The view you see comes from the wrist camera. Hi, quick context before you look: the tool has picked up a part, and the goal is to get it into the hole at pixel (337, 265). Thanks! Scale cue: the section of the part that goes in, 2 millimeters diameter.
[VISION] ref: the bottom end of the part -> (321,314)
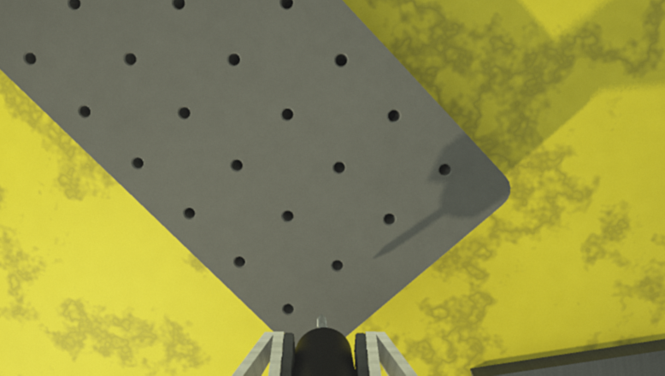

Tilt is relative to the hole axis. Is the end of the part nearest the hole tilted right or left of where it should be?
left
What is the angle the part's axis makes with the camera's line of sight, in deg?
24
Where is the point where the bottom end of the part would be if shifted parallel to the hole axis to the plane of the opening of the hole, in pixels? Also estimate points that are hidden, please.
(324,291)
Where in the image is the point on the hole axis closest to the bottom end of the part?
(335,286)
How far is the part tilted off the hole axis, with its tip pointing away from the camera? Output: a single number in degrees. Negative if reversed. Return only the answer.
5
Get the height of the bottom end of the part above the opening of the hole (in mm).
11.7
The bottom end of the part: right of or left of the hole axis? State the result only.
left
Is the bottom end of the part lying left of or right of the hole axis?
left
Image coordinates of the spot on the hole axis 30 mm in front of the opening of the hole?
(331,330)
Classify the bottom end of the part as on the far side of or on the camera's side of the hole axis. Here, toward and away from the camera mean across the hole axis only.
far side
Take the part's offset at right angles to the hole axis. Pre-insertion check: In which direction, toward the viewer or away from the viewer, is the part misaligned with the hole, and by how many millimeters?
Away from the viewer, 7.4 mm
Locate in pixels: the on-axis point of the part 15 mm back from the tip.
(323,347)
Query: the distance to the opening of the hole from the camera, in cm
10.7 cm
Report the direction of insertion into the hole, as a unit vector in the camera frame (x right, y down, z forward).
[0.07, -0.18, 0.98]
